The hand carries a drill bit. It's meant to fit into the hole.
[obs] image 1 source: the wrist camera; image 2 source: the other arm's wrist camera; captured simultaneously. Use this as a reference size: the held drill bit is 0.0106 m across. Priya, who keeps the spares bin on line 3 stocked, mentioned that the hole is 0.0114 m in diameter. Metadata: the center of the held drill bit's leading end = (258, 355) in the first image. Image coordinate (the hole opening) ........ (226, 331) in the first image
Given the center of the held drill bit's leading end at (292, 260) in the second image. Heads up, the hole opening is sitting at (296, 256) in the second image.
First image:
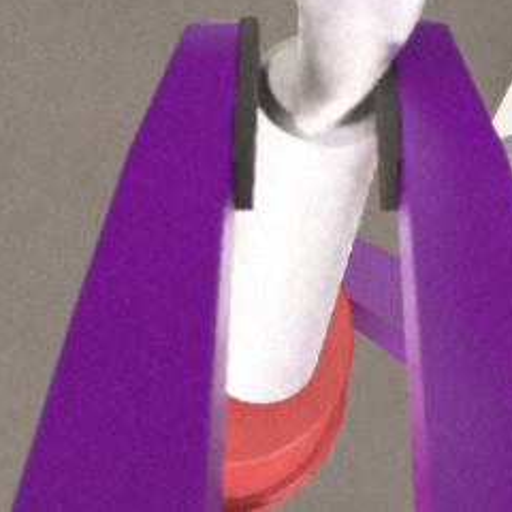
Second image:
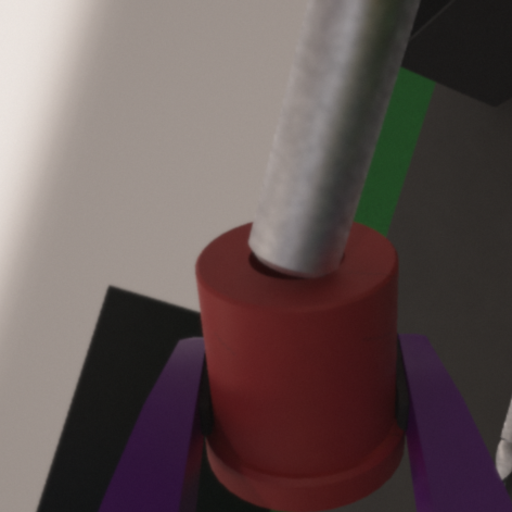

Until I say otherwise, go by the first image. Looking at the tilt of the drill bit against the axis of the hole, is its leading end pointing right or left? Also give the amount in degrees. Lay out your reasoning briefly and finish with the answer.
Leading end at (258, 355)
30 mm back along its center line: (306, 161)
If it were straight, that would be at (274, 270)
The difference has a component of 31.4 px right
At about 13.23 px/mm, that's 31.4 / 13.23 = 2.4 mm
Its tail end leans asin(2.4 / 30) = 5° that way, so its leading end points left
Answer: Left, 5 degrees
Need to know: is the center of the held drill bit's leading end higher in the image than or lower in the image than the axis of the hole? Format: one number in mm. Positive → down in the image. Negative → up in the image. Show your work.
Leading end at (258, 355), hole at (226, 331)
Gap along the axis ≈ 1.4 mm
Pushed straight in, it lands at (257, 358)
Its miss has a component of 26.1 px down in the image
Scale that way ≈ 10.9 px/mm
Offset = 26.1 / 10.9 = 2.4 mm
Answer: 2.4
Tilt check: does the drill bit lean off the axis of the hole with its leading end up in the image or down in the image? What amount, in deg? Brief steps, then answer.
Leading end at (258, 355)
30 mm back along its center line: (306, 161)
If it were straight, that would be at (274, 270)
The difference has a component of 114.9 px up in the image
At about 12.87 px/mm, that's 114.9 / 12.87 = 8.9 mm
Its tail end leans asin(8.9 / 30) = 17° that way, so its leading end points down in the image
Answer: Down, 17 degrees
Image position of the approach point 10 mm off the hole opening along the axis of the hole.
(228, 306)
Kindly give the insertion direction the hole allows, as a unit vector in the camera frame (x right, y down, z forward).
[-0.08, 0.44, 0.89]
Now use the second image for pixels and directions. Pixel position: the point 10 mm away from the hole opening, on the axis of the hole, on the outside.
(292, 176)
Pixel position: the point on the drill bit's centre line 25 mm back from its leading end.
(354, 35)
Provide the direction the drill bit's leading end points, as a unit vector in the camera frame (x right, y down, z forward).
[-0.26, 0.87, 0.41]
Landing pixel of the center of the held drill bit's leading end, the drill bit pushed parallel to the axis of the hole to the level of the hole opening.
(292, 271)
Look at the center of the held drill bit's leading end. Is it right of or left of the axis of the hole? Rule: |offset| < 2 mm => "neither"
neither
